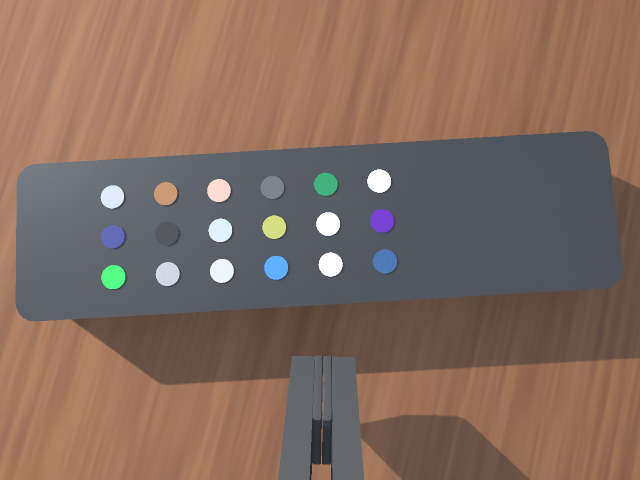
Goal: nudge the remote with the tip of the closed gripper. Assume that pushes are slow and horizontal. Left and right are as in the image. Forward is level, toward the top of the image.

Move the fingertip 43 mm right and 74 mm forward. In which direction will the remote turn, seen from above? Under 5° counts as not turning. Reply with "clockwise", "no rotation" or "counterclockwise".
counterclockwise
